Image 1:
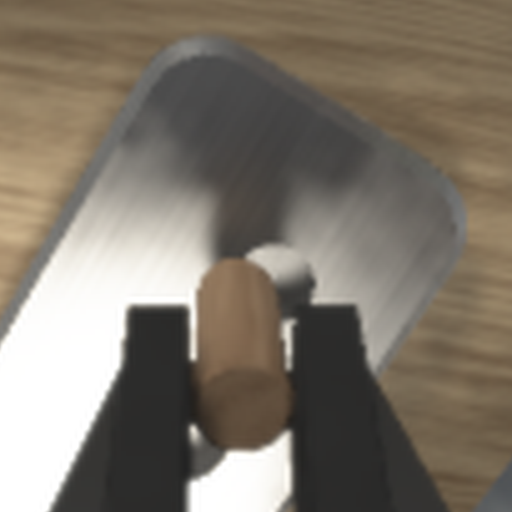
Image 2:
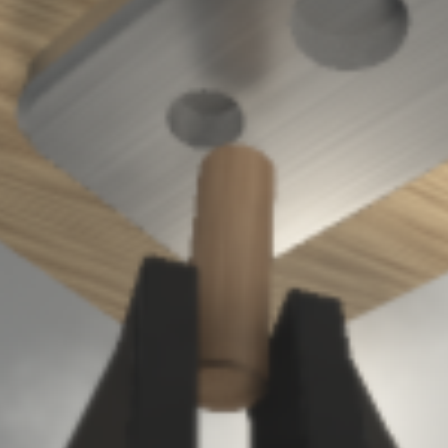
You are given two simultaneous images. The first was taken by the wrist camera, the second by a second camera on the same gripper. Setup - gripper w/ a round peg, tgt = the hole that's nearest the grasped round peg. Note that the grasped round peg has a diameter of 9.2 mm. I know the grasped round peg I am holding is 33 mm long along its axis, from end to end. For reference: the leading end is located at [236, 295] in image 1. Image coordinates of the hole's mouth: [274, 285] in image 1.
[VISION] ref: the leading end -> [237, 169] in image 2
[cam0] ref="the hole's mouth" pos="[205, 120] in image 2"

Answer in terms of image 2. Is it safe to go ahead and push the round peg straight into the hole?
Not yet. Shift the round peg 4.4 mm left and 1.7 mm towards the camera. Then push it straight in.
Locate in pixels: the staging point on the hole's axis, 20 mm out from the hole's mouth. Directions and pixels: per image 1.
[283, 341]
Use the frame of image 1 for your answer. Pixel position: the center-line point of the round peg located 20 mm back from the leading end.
[240, 357]
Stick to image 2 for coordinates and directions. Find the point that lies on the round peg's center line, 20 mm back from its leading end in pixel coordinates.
[228, 293]
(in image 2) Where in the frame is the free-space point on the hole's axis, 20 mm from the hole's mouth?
[192, 234]
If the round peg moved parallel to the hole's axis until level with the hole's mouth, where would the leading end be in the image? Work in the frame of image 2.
[239, 133]
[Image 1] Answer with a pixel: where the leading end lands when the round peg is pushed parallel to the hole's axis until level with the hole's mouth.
[235, 278]
